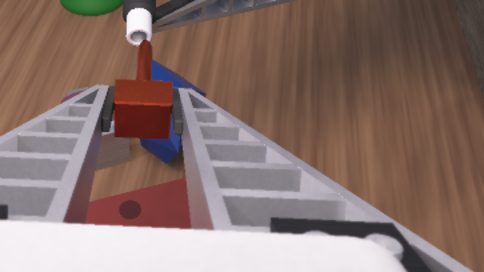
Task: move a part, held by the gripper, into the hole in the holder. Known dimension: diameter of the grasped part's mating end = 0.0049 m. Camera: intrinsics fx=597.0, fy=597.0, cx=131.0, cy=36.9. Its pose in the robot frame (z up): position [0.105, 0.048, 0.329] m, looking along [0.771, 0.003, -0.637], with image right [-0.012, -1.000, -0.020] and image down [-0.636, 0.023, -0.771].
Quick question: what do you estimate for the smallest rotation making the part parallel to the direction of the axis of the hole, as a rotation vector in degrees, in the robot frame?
[0, 0, 2]

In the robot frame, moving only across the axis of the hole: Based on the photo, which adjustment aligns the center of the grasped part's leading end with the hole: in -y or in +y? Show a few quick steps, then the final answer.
Move right ≈ -2.1 mm, along [-0.03, -1.00, -0.01]
Move away from the camera ≈ -1.8 mm, along [0.07, 0.01, -1.00]
y: -2.1 × -1.0 + -1.8 × 0.01 = 2.1 mm
Answer: +y

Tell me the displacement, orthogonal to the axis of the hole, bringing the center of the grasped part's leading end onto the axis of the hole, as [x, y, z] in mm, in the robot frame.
[-0.1, 2.1, 1.8]

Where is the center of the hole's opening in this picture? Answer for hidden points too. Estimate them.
[139, 37]

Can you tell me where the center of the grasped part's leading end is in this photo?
[145, 41]

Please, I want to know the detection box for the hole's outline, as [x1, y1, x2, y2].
[130, 31, 147, 43]

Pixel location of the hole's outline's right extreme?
[147, 37]

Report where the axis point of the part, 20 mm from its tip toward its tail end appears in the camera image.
[143, 86]

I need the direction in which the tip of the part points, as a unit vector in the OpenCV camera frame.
[0.04, -0.69, 0.72]

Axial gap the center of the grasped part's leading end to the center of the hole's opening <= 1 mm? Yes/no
yes

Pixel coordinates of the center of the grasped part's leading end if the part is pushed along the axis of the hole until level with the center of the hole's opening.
[145, 41]
